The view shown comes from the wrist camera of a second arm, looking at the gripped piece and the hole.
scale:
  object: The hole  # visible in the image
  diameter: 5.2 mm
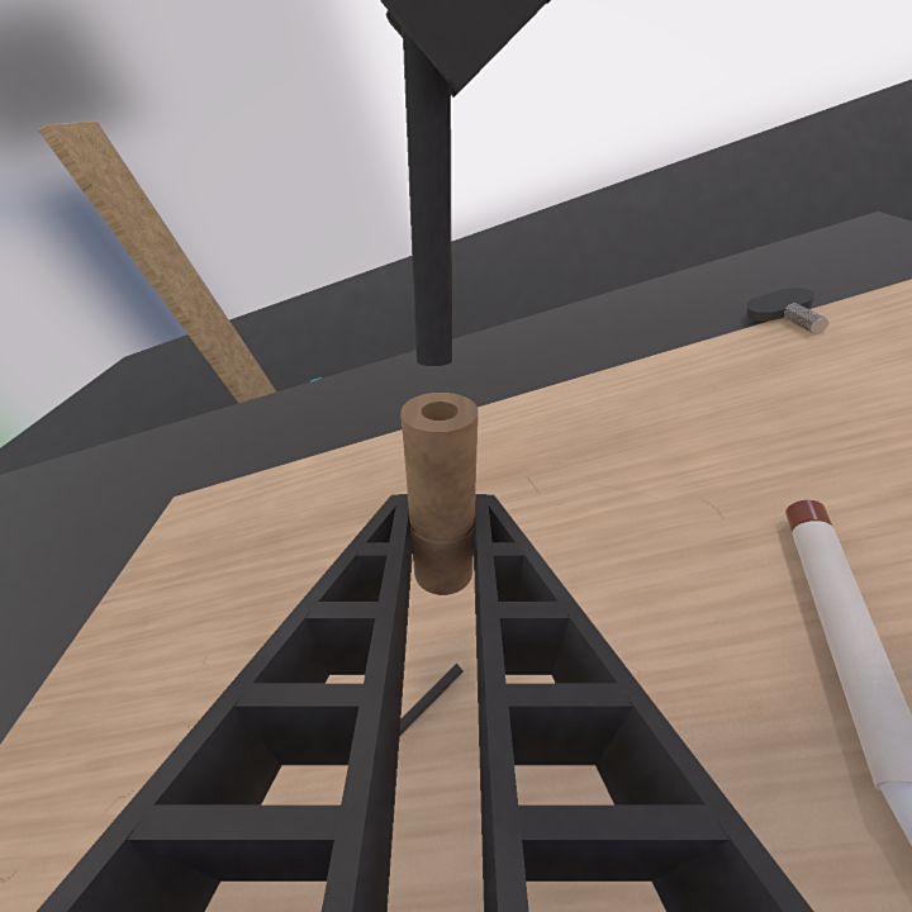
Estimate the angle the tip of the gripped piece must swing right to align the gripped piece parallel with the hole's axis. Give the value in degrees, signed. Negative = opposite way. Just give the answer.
0
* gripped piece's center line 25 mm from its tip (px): [428, 93]
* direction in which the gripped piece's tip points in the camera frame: [0.00, 0.88, 0.47]
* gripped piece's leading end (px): [434, 361]
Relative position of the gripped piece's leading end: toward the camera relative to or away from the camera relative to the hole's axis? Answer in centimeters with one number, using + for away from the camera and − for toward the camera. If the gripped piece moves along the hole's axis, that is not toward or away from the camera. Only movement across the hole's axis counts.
-0.5
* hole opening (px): [439, 410]
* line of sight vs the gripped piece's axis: 74°
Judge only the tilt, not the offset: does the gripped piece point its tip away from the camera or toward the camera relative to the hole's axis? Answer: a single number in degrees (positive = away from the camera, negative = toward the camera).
-8
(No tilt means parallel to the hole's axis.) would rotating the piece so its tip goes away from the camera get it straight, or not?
yes
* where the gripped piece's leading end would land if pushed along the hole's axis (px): [436, 429]
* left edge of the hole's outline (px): [421, 411]
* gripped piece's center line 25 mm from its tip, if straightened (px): [426, 86]
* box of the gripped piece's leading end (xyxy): [416, 356, 452, 366]
